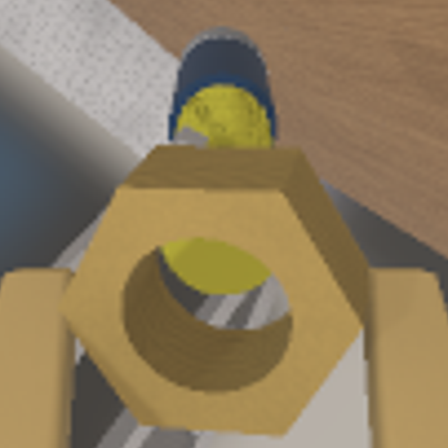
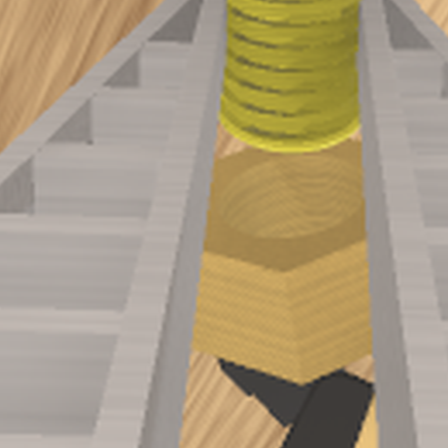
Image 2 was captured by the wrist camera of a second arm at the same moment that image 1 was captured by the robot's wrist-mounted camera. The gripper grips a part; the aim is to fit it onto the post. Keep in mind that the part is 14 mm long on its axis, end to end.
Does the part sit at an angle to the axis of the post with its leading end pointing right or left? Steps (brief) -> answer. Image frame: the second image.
Leading end at [293, 194]
10 mm back along its center line: [305, 270]
If it were straight, that would be at [291, 264]
The difference has a component of 14.4 px right
At about 8.95 px/mm, that's 14.4 / 8.95 = 1.6 mm
Its rear end leans asin(1.6 / 10) = 9° that way, so its leading end points left
So: Left

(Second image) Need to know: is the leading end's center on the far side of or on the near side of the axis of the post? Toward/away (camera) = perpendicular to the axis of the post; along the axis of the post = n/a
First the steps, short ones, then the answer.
The second image: leading end at [293, 194], post at [290, 110]
The first image: leading end at [232, 262], post at [224, 239]
Let g be the gap along the axis, d the offset away from the second image's camera, and s the offset to the right in the second image
s ≈ 0.5 mm
In the second image it looks 9.1 mm out along the axis: 0.81 g - 0.58 d = 9.1
In the first image it looks 2.4 mm out along the axis: 0.36 g - 0.8 d - 0.48 s = 2.4
Solving: g = 13.1 mm, d = 2.6 mm
So: Far side

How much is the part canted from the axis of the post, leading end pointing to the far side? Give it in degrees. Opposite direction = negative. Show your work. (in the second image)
Leading end at [293, 194]
10 mm back along its center line: [305, 270]
If it were straight, that would be at [291, 264]
The difference has a component of 7.1 px to the near side
At about 6.06 px/mm, that's 7.1 / 6.06 = 1.2 mm
Its rear end leans asin(1.2 / 10) = 7° that way, so its leading end points to the far side
So: 7
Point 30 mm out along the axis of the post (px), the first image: [225, 357]
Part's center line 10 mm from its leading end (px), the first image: [213, 302]
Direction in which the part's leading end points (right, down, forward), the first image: [0.20, -0.46, 0.86]
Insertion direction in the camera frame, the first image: [0.00, -0.46, 0.89]
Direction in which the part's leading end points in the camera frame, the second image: [-0.13, -0.91, -0.39]
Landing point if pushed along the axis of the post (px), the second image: [296, 96]
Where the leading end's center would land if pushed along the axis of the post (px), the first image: [230, 220]
